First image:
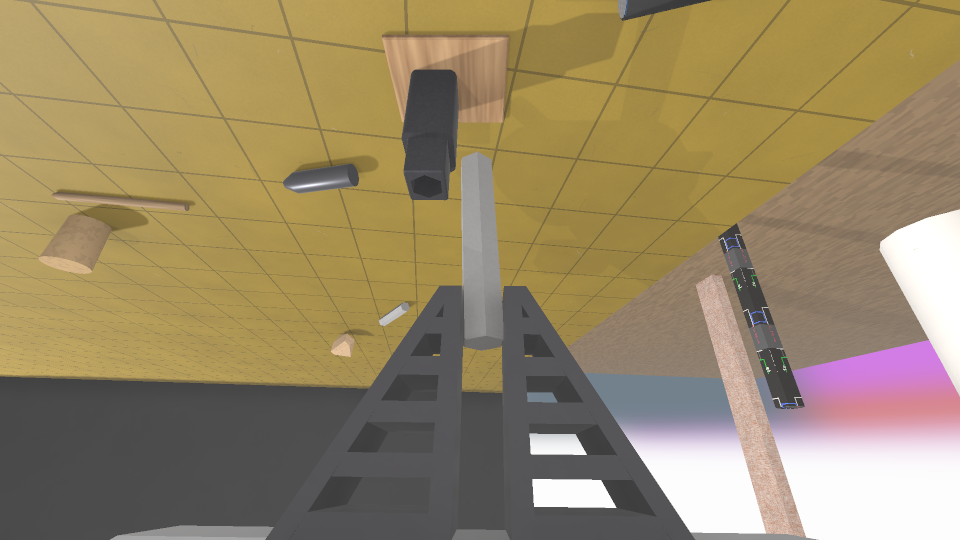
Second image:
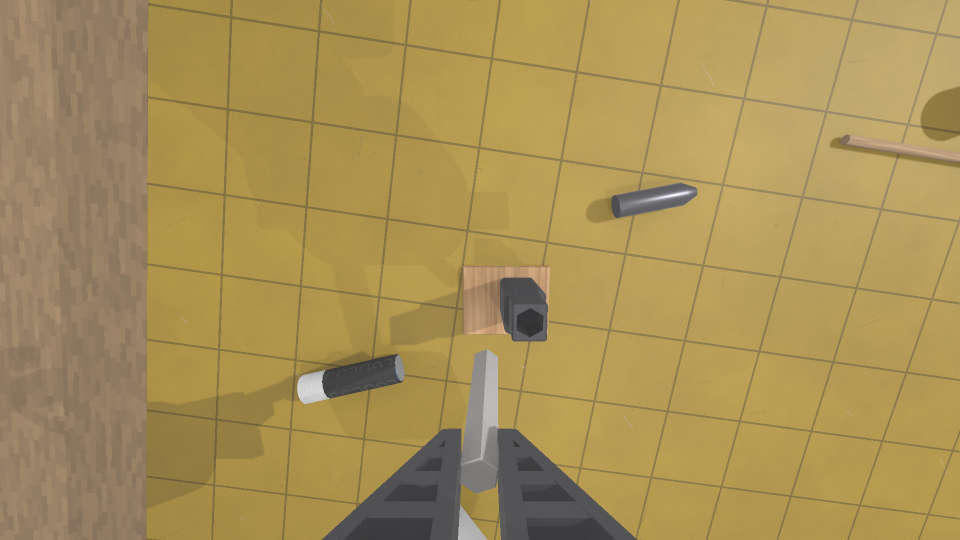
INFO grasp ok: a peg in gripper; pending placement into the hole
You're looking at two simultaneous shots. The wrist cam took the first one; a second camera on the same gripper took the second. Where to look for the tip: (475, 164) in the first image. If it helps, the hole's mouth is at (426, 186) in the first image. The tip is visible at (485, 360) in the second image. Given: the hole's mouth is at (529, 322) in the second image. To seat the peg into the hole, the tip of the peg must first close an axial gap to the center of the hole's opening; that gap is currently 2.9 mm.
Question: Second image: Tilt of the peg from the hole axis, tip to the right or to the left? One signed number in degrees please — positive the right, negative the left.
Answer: 4
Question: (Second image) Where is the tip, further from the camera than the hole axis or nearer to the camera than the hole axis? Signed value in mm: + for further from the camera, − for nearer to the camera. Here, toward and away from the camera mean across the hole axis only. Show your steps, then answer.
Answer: The second image: tip at (485, 360), hole at (529, 322)
The first image: tip at (475, 164), hole at (426, 186)
Let g be the gap along the axis, d the offset away from the second image's camera, and s the offset to the right in the second image
s ≈ -19.1 mm
In the second image it looks 5.7 mm out along the axis: 0.32 g + 0.93 d + 0.21 s = 5.7
In the first image it looks -8.3 mm out along the axis: 0.77 g - 0.58 d + 0.26 s = -8.3
Solving: g = 2.8 mm, d = 9.5 mm
=> 9.5
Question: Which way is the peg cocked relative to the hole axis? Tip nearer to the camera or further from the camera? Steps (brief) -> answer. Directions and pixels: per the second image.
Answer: Tip at (485, 360)
50 mm back along its center line: (479, 460)
If it were straight, that would be at (489, 445)
The difference has a component of 13.5 px further from the camera
At about 3.93 px/mm, that's 13.5 / 3.93 = 3.4 mm
Its tail end leans asin(3.4 / 50) = 4° that way, so its tip points nearer to the camera
=> nearer
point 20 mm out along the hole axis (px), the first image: (421, 238)
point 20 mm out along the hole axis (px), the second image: (538, 341)
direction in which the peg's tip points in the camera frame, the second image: [0.05, -0.23, 0.97]
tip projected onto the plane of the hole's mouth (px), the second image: (485, 357)
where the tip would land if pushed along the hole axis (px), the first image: (476, 156)
